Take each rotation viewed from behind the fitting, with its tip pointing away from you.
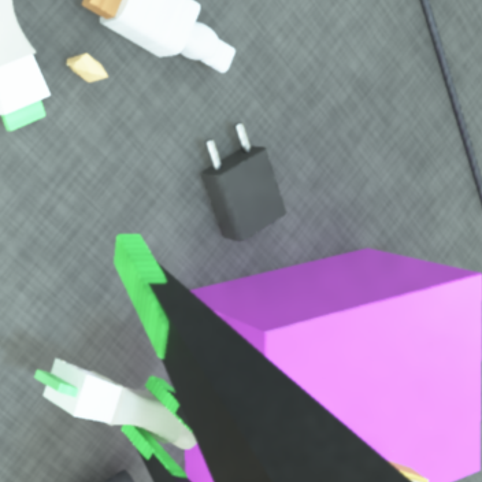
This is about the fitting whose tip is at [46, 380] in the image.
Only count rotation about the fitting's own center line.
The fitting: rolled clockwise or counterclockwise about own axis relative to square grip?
clockwise
